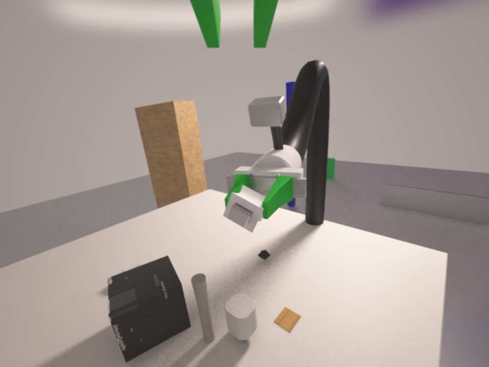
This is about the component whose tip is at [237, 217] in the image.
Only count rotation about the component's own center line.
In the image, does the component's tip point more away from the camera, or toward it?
toward

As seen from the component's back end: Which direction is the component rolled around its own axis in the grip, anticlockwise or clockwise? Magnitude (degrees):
anticlockwise, 25 degrees

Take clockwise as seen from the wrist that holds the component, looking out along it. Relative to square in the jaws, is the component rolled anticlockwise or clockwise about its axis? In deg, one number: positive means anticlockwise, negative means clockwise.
25
